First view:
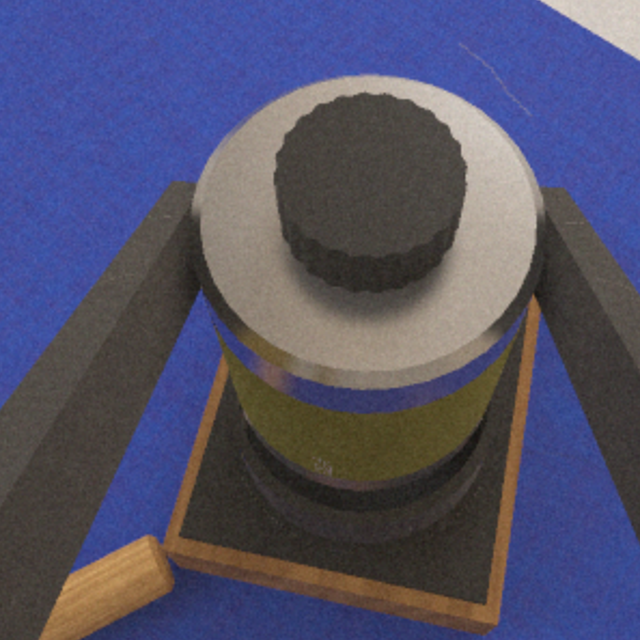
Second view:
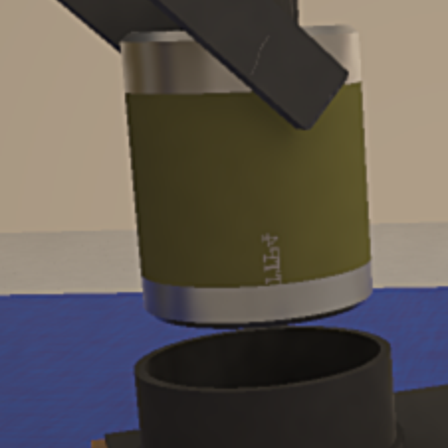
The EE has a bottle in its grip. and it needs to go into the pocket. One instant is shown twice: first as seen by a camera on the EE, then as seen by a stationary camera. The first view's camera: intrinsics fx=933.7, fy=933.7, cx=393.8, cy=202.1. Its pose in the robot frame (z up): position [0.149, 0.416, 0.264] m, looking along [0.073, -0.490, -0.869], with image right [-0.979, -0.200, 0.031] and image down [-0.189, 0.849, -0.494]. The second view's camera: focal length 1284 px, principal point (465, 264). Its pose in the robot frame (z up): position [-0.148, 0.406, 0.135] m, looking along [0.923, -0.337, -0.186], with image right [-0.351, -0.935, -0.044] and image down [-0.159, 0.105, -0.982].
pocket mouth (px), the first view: (365, 381)
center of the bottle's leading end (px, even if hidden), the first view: (364, 361)
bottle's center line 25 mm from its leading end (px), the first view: (366, 317)
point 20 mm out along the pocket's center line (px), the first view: (365, 350)
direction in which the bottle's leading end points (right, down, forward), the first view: [-0.04, 0.49, 0.87]
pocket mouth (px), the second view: (264, 355)
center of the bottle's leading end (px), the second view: (260, 303)
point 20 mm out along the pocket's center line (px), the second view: (258, 277)
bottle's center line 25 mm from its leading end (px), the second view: (253, 204)
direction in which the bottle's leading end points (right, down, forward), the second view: [0.04, 0.98, 0.19]
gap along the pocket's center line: 13.3 mm
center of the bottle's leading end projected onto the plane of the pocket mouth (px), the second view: (264, 355)
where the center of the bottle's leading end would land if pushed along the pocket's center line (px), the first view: (364, 381)
